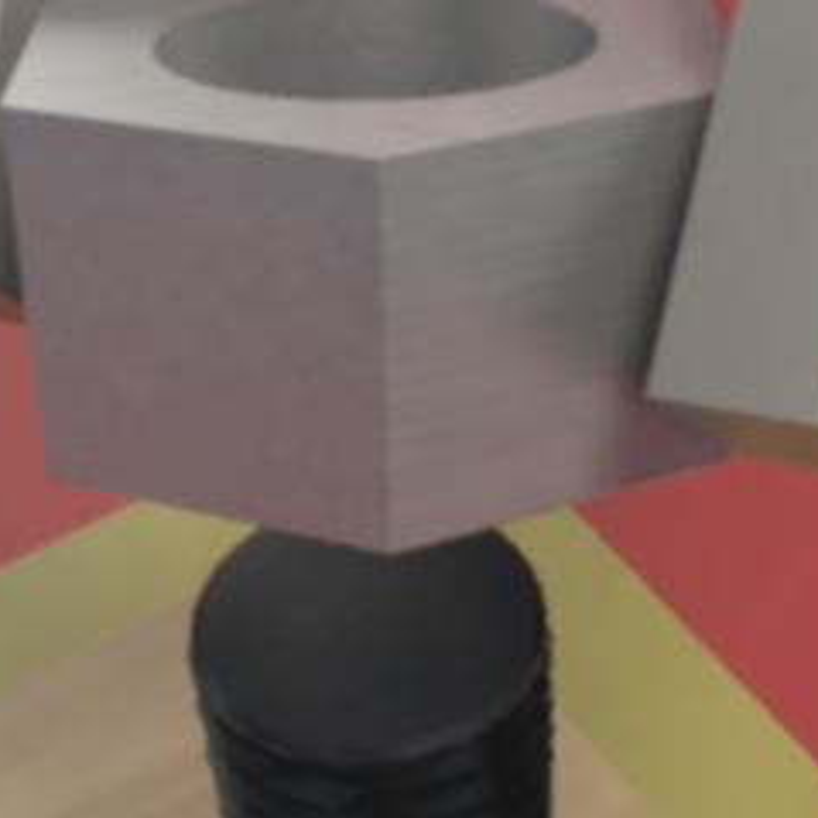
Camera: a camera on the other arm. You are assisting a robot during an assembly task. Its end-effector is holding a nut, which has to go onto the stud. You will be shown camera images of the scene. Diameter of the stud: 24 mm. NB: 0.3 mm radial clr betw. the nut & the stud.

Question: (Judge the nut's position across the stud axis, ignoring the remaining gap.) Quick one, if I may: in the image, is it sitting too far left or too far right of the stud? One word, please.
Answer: right
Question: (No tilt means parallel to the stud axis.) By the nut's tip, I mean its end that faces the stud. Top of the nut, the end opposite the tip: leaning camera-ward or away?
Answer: Away
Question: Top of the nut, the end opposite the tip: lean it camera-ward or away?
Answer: Camera-ward
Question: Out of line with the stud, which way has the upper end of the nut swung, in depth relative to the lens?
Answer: Away from the lens
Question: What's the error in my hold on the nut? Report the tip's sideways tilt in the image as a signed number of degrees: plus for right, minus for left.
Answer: -4°
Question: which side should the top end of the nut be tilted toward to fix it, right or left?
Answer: left
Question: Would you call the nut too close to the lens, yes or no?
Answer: No
